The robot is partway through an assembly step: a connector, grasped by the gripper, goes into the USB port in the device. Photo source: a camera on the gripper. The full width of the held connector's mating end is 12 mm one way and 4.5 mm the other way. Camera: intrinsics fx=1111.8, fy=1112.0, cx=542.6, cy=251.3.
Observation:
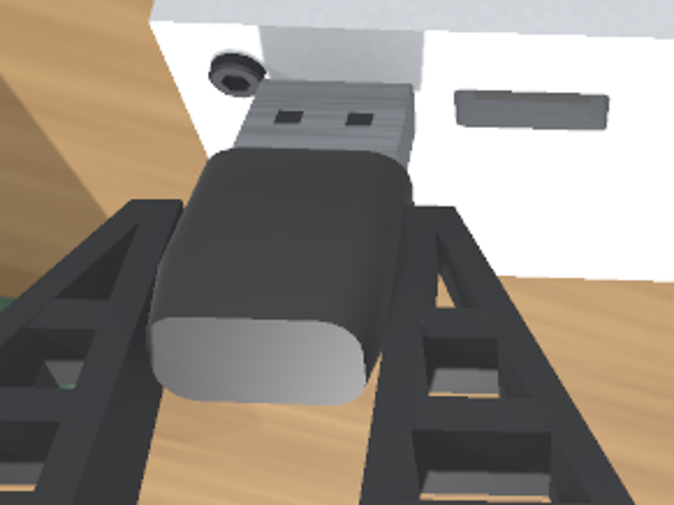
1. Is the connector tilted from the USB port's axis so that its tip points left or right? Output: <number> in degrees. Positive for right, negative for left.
3
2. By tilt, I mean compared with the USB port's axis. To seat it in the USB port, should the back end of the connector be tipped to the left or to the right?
right
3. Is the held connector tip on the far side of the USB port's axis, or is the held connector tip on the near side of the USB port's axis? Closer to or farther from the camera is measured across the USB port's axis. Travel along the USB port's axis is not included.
Near side
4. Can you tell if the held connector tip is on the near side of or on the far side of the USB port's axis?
Near side
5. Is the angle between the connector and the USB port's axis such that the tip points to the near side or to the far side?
Far side
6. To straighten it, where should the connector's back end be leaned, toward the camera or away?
It should be leaned away from the camera.
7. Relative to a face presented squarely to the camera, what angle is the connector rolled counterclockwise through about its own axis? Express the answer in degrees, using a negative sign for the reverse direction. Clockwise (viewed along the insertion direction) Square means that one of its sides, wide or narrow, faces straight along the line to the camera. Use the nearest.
20
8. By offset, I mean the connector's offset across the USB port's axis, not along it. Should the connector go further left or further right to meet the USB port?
right
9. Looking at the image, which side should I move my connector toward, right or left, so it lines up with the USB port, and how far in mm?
Right, 15 mm
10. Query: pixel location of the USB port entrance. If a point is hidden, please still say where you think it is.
(531, 110)
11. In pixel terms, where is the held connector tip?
(340, 104)
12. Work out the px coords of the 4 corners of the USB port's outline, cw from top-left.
(453, 88), (610, 94), (606, 131), (456, 126)
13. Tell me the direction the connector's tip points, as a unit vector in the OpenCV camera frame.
[0.03, -0.63, 0.78]
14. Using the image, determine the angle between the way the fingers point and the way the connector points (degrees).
12
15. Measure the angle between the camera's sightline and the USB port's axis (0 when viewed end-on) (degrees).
54
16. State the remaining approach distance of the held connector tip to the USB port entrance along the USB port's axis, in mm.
2 mm
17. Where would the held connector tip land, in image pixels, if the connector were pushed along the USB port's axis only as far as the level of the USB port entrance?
(342, 85)
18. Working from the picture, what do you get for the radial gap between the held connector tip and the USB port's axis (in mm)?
15
